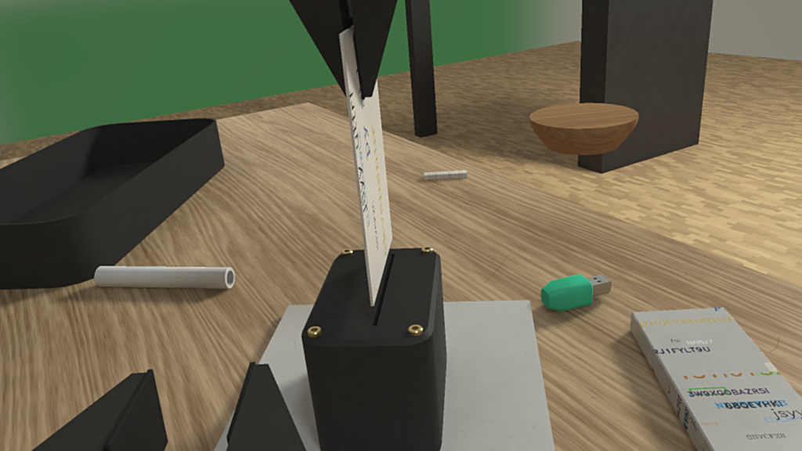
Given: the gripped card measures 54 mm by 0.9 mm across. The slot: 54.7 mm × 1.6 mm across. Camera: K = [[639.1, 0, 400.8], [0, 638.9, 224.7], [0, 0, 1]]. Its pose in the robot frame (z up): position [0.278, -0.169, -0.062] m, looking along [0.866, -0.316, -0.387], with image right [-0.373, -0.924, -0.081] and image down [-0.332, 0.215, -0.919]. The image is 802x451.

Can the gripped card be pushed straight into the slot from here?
Yes. It's lined up and straight, so guide it straight in.
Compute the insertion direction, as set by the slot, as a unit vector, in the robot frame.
[0.00, 0.00, -1.00]
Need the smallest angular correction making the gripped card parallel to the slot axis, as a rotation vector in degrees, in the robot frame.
[0, 0, 0]
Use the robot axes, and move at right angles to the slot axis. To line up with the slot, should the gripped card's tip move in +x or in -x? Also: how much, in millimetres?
+x, 0.2 mm
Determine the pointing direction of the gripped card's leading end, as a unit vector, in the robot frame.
[0.00, 0.00, -1.00]
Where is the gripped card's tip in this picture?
(382, 268)
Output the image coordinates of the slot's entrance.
(384, 286)
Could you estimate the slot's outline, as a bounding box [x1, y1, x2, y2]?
[372, 254, 394, 324]
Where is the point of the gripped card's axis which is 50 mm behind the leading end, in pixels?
(368, 135)
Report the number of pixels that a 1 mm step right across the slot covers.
2.7
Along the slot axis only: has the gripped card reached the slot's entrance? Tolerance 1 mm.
No
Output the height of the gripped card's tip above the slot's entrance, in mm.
7.3 mm
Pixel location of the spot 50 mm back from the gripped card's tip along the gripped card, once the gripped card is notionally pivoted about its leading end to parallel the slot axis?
(368, 135)
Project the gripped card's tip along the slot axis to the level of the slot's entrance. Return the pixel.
(384, 286)
